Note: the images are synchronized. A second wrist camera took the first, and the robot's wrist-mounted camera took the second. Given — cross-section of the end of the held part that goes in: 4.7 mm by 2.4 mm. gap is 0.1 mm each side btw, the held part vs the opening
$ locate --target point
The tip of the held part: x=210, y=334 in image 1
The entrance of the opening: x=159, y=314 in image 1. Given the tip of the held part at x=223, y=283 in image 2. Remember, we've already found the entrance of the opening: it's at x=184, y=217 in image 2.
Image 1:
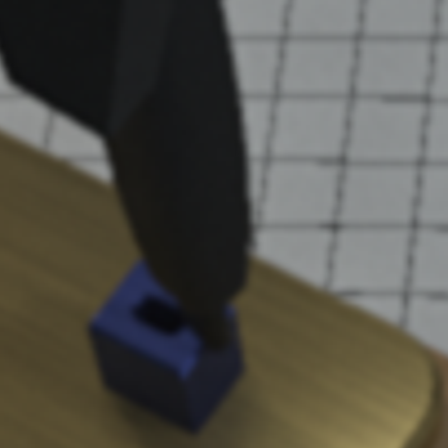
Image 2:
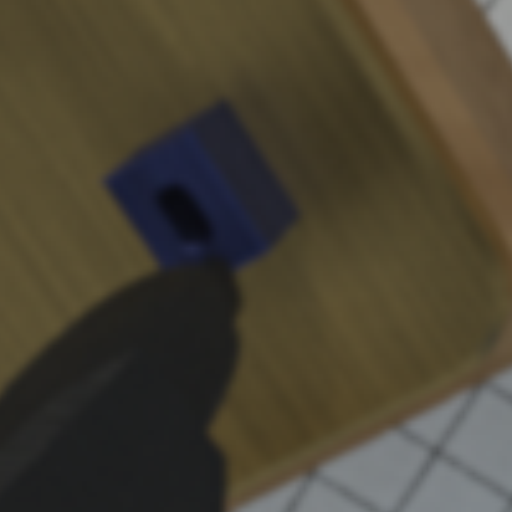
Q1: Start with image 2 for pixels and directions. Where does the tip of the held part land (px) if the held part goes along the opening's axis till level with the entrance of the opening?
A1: x=226, y=279
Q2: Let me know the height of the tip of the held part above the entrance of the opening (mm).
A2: 0.8 mm
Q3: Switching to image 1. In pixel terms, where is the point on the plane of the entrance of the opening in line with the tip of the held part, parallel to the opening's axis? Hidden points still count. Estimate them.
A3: x=211, y=340
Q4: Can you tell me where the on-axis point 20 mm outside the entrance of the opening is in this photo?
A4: x=121, y=144
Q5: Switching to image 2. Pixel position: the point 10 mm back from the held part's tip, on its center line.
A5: x=180, y=333
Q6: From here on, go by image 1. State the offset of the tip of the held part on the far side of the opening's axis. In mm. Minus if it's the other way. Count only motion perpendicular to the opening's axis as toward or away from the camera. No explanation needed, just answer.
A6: -3.6
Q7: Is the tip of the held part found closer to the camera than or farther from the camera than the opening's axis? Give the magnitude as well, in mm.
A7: closer, 3.6 mm
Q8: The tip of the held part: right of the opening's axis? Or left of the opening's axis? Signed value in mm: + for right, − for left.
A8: 3.7
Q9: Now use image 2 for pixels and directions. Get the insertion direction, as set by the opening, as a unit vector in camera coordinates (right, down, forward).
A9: [0.10, -0.38, 0.92]
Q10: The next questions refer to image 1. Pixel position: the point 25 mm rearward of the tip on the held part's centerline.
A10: x=168, y=114
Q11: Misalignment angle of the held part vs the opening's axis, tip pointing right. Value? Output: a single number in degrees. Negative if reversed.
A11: 0
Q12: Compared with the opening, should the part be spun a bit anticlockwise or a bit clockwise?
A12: anticlockwise
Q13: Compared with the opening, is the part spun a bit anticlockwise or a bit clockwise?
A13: clockwise
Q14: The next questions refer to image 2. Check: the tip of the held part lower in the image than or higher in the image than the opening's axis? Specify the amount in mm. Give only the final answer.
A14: lower, 4.5 mm
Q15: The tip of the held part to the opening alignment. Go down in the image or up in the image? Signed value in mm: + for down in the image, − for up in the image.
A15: -4.5
